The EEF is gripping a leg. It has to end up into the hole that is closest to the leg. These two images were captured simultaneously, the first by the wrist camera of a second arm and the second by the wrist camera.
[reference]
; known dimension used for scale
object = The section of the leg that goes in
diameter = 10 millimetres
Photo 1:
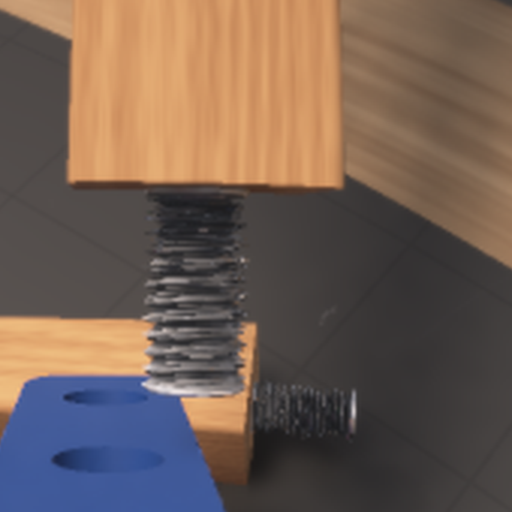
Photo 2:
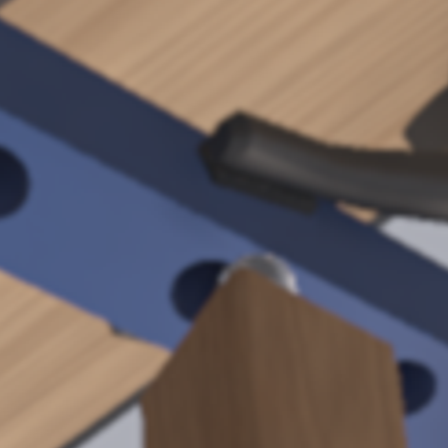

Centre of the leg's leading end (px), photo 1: (194, 390)
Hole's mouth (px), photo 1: (107, 459)
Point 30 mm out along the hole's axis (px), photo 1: (108, 147)
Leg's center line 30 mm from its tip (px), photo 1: (197, 73)
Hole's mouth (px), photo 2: (209, 293)
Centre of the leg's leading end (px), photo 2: (255, 284)
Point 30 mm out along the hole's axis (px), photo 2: (221, 438)
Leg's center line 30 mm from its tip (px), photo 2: (270, 434)
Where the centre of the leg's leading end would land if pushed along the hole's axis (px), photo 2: (251, 253)
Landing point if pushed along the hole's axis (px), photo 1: (192, 463)

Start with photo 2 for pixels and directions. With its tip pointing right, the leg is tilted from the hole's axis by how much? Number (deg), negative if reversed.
0.9

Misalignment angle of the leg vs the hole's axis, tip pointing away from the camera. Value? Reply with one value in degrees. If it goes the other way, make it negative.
0.8

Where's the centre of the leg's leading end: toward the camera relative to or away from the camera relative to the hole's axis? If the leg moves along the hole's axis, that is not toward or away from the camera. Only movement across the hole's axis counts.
Toward

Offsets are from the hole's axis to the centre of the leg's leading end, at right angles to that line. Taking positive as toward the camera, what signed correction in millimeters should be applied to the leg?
-5.4 mm
